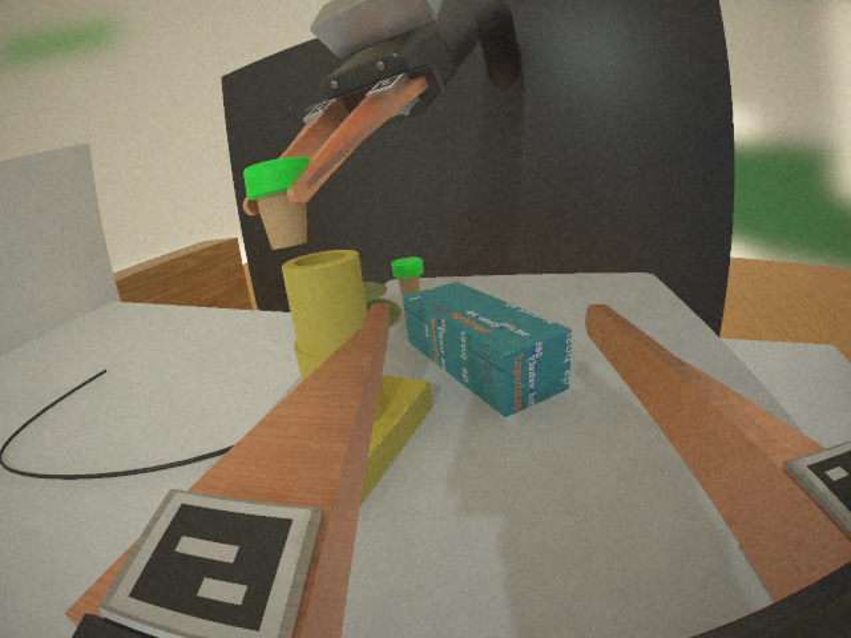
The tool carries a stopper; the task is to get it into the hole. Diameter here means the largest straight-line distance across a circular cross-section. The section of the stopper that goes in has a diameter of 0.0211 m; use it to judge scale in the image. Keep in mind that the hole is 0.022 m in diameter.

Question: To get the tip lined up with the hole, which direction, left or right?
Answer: right

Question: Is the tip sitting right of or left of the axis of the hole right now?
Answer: left

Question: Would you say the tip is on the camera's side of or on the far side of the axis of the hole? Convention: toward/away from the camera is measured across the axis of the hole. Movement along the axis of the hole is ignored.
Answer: far side

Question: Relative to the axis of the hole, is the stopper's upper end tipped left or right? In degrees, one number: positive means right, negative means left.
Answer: -1

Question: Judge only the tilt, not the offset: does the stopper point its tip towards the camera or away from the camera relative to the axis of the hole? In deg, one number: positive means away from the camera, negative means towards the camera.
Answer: -5
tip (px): (289,245)
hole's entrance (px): (319,258)
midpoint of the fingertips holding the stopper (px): (268,205)
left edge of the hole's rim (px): (294,263)
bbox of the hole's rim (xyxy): [294, 252, 345, 265]
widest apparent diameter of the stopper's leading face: 36 px
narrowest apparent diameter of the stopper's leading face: 2 px
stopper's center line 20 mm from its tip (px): (282,200)
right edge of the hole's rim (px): (345,254)
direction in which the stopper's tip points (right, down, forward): [0.13, 0.95, 0.28]

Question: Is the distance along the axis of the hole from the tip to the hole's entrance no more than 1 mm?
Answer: no
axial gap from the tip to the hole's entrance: 6.3 mm
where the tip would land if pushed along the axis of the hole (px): (292,259)
